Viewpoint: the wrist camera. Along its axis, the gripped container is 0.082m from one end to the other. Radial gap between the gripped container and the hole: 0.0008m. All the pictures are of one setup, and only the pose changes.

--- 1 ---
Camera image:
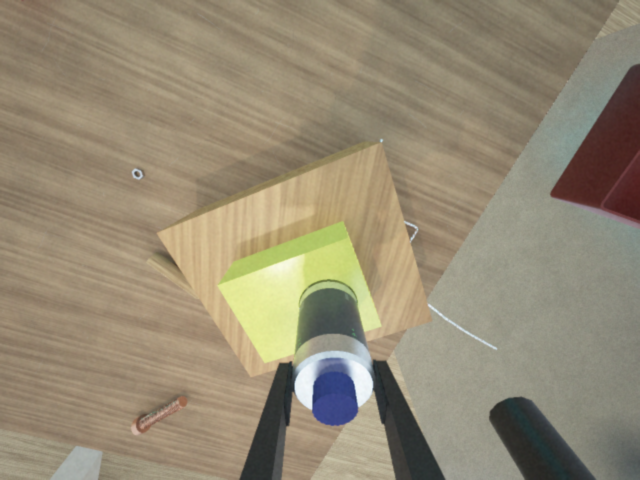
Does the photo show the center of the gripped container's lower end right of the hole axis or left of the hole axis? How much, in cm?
0.00 cm
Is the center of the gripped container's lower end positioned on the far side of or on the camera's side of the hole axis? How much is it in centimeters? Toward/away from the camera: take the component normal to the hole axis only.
0.00 cm
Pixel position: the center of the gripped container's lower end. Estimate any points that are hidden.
x=328, y=305

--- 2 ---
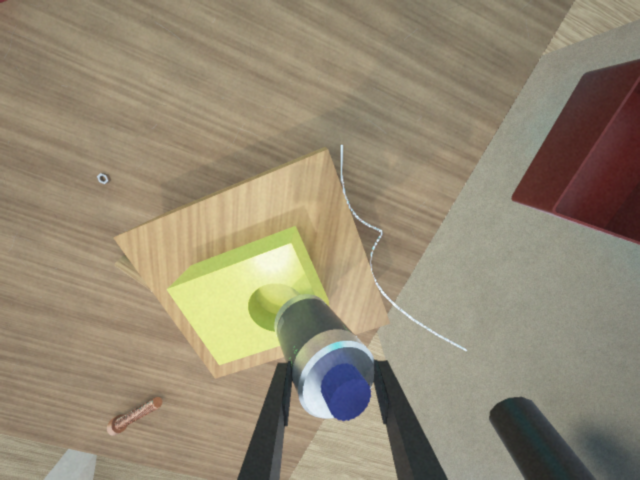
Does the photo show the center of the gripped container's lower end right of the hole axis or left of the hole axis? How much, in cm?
Right, 2.08 cm
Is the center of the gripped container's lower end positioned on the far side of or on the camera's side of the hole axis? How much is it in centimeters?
Far side, 0.19 cm
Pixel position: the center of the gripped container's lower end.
x=302, y=320

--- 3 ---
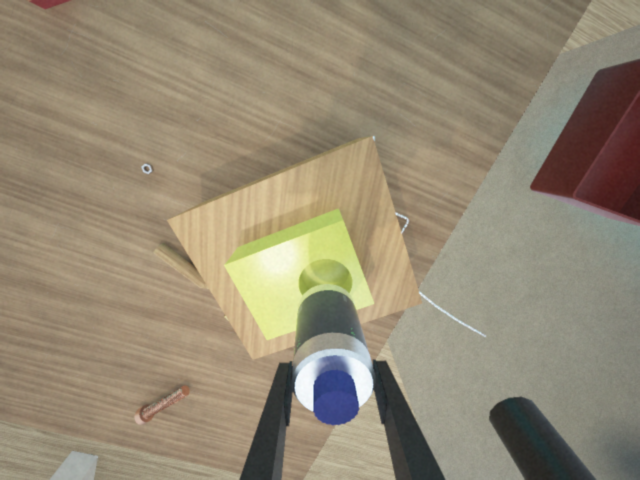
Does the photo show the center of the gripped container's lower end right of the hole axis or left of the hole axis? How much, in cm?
Left, 0.08 cm
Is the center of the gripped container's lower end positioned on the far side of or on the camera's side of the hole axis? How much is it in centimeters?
Far side, 0.85 cm
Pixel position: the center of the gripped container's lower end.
x=326, y=308

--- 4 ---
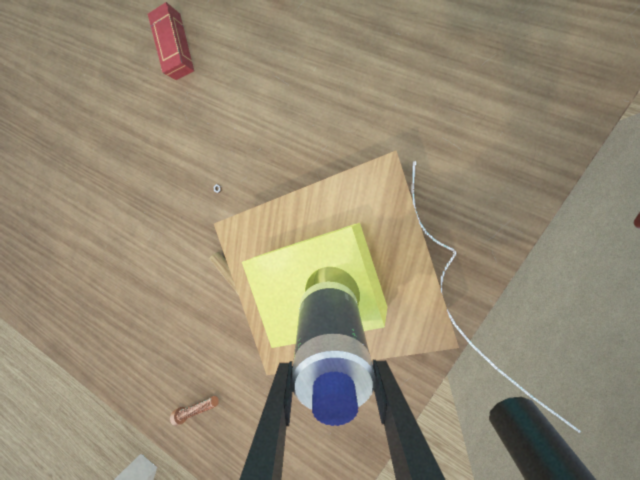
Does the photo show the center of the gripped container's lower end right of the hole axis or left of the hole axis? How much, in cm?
0.00 cm
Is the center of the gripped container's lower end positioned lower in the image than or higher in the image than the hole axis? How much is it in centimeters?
Lower, 0.53 cm
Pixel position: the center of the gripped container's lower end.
x=328, y=305
